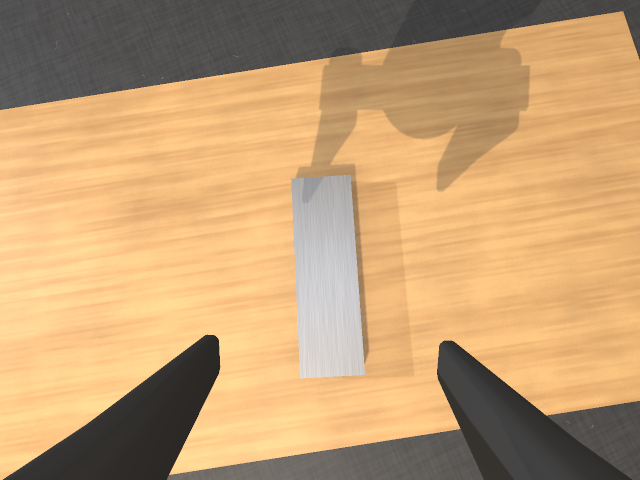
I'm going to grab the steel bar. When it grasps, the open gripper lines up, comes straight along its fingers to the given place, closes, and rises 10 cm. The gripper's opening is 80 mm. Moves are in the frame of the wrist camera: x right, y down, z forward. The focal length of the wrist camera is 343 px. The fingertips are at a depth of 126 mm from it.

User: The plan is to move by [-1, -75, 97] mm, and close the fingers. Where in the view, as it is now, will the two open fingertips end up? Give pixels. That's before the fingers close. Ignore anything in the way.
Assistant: [262, 189] and [385, 190]

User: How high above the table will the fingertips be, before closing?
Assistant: 31 mm

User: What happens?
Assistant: The fingers miss it, and close on air.

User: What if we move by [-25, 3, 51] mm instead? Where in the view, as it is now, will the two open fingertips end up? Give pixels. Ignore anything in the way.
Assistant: [200, 326] and [354, 329]

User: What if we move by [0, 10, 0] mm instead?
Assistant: [219, 379] and [438, 385]
